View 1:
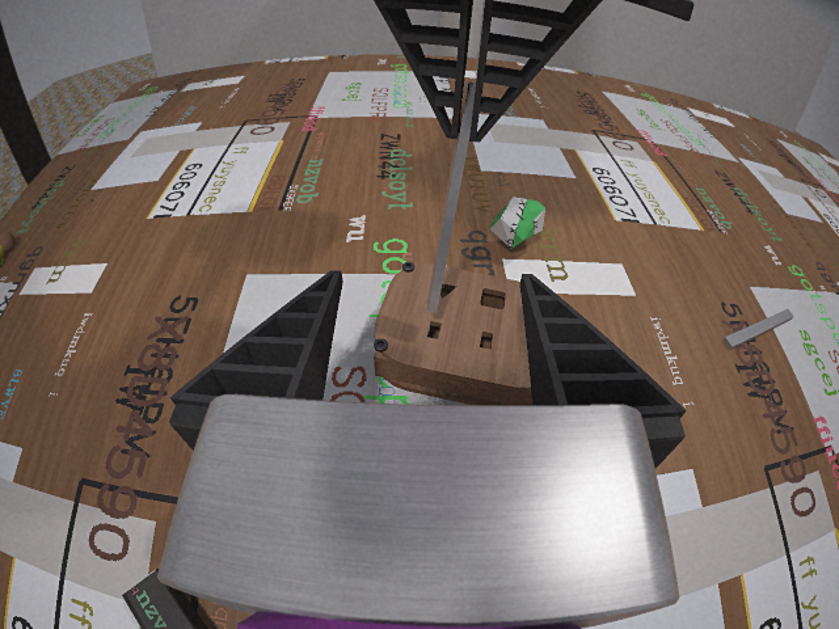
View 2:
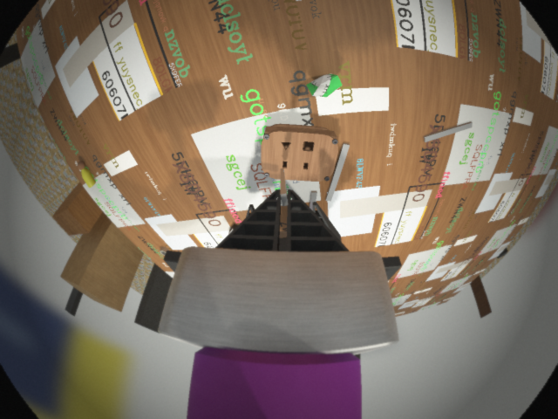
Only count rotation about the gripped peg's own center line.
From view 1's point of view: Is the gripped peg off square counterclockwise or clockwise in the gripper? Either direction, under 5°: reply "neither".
counterclockwise
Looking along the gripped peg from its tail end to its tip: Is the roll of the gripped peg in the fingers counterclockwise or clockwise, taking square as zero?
counterclockwise
